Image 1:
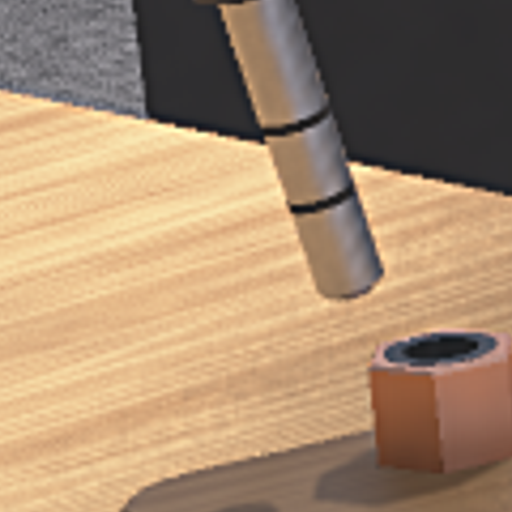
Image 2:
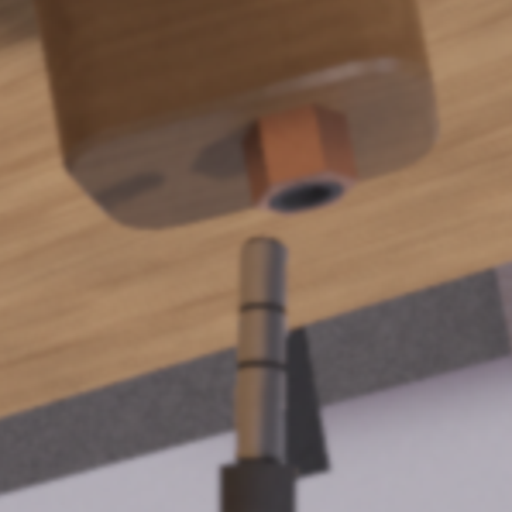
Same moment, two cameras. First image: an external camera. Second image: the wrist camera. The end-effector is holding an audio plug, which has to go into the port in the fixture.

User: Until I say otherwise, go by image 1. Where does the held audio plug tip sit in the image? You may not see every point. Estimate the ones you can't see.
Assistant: [353, 291]
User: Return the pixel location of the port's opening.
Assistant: [440, 349]
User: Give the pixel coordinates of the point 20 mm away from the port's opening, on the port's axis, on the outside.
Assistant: [417, 133]
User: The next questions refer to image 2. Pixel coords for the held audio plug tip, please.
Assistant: [264, 241]
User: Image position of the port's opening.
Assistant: [306, 196]
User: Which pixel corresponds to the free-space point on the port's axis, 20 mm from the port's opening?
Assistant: [333, 341]
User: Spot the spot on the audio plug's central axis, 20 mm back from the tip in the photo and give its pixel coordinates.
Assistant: [260, 391]
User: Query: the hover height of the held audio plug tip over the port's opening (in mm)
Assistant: 6 mm
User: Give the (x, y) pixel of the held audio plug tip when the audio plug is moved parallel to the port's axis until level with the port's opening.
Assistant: [256, 198]
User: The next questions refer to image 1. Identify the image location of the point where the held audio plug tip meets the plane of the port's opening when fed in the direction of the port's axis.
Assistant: [361, 354]
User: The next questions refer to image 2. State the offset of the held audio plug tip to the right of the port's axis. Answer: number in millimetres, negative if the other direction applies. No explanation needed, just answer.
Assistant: -7
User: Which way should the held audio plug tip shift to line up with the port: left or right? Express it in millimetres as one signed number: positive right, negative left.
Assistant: +7
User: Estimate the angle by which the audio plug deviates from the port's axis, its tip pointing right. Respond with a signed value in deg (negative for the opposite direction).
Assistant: +12
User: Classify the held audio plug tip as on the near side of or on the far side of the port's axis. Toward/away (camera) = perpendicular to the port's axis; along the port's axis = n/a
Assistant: near side
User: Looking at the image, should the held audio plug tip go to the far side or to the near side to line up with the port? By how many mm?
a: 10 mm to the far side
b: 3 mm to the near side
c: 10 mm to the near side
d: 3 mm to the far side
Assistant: d
